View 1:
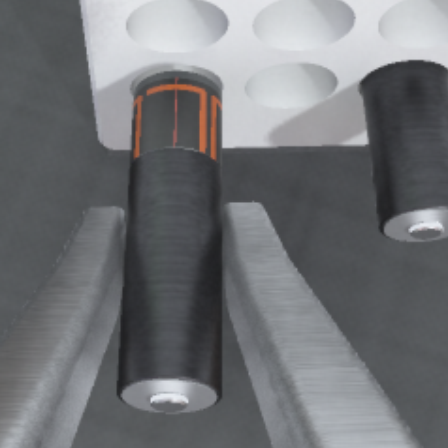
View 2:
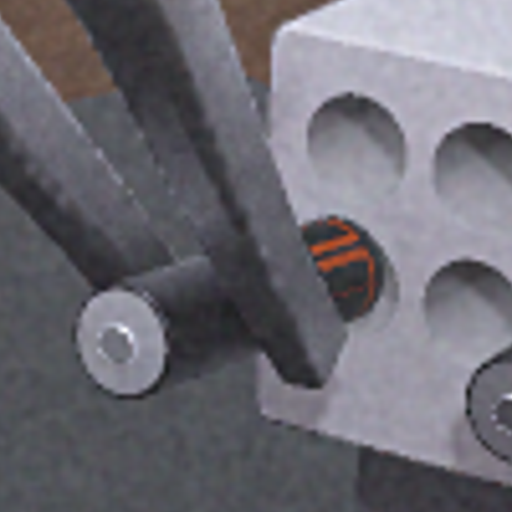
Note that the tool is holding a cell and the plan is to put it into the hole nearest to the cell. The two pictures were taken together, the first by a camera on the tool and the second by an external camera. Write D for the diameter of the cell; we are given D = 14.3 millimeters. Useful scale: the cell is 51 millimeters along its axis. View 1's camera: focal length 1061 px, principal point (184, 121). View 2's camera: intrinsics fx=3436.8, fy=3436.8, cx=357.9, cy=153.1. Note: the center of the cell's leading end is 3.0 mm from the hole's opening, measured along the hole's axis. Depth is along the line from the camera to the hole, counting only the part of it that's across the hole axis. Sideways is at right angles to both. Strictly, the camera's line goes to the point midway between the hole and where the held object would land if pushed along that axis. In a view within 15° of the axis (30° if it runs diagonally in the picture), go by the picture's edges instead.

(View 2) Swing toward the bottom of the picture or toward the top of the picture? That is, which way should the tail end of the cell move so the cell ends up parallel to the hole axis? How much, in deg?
Down, 6°

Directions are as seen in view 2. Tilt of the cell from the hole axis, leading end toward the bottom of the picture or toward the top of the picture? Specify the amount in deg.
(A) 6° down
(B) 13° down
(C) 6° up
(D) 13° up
A

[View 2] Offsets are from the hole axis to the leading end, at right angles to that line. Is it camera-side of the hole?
Yes.

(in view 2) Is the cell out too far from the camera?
No

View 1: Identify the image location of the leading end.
(178, 95)

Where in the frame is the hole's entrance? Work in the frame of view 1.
(176, 88)

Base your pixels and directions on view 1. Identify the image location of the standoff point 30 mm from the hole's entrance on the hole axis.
(181, 260)

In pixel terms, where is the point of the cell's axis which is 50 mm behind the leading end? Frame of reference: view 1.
(169, 397)

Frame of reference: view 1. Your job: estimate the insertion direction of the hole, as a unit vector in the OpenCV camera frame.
[-0.03, -0.88, 0.47]

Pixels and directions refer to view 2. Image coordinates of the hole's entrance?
(348, 283)

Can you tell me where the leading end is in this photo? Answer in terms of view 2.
(339, 268)

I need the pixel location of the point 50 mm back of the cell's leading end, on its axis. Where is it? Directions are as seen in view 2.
(121, 342)

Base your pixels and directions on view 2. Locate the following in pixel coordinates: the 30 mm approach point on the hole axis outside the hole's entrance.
(232, 351)

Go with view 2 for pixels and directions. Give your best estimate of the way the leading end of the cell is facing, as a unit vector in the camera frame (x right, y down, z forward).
[0.52, -0.15, 0.84]

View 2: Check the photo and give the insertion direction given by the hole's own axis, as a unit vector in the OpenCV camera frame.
[0.49, -0.26, 0.84]

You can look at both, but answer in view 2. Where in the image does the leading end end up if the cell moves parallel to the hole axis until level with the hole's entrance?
(350, 262)

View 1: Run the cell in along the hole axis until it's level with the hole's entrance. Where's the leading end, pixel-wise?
(177, 79)
